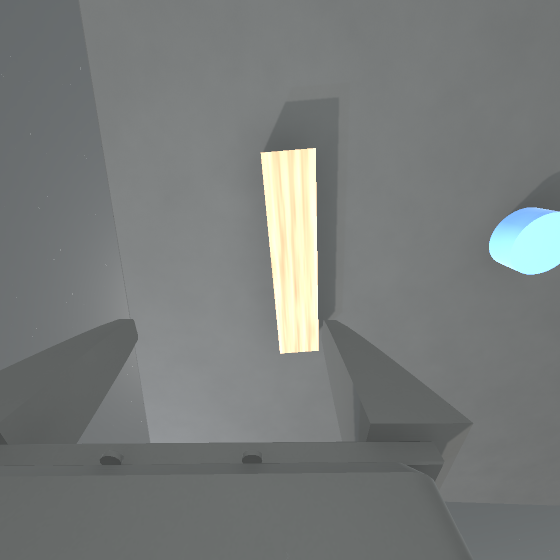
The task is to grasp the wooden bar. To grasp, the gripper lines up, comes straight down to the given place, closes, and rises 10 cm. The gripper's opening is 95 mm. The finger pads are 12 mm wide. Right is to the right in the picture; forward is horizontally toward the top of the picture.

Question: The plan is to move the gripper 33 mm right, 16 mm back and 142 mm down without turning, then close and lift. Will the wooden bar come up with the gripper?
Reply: Yes

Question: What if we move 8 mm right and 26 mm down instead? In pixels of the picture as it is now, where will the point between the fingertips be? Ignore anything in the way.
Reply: [249, 303]

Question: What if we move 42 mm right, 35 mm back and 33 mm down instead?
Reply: [303, 340]
